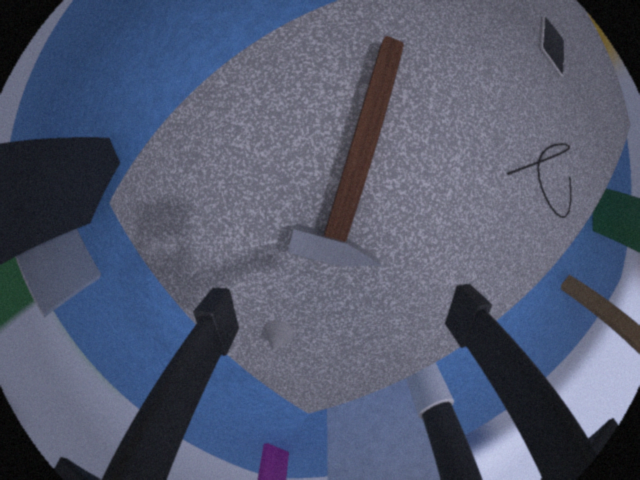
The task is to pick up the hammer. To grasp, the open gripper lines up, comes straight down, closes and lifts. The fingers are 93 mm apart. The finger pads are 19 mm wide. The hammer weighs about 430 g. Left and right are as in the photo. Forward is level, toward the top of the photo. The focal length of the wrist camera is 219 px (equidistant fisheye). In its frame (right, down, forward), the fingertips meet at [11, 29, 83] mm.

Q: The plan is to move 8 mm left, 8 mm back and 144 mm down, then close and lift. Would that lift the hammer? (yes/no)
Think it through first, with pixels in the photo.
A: Open fingertips: [279, 232] and [369, 232]
Their height above the table: 13 mm
Way in: clear.
The fingers overlap it by 12 mm from their tips.
Width at the pads: 61 mm
Once gripped, the pads press on it about 15° from head-on.
Weight: about 430 g
Center of mass: [333, 232], 13 mm horizontally from the middle of where it's gripped
The pads can hold that.
Answer: yes

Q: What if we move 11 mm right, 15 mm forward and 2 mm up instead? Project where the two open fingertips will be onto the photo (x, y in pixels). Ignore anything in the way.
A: [253, 283] and [479, 276]

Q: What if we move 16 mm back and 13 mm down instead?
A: [250, 320] and [429, 317]

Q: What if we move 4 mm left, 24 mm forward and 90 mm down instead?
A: [268, 211] and [390, 211]

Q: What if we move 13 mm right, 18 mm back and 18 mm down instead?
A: [276, 319] and [445, 312]
